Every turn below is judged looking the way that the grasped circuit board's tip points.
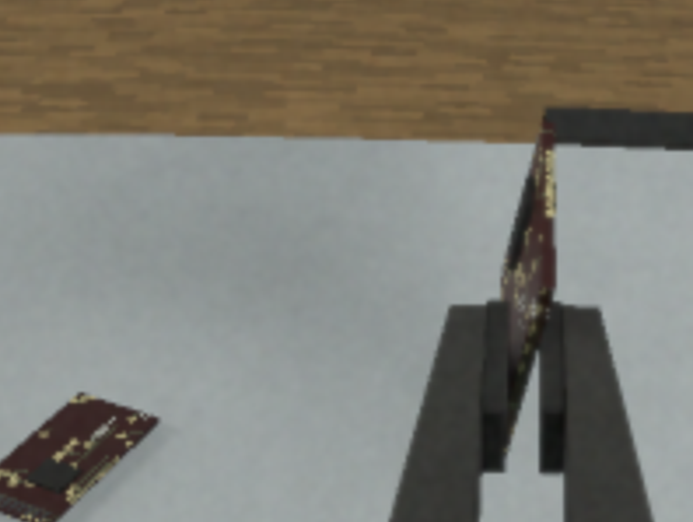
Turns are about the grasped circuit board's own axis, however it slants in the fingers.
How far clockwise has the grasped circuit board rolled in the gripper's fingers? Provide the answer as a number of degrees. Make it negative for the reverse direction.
13
